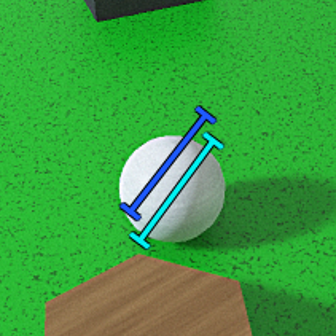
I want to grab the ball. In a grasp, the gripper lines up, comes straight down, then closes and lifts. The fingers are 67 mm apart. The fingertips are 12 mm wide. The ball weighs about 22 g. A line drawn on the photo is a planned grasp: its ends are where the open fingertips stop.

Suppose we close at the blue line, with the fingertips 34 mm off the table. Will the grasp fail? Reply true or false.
true
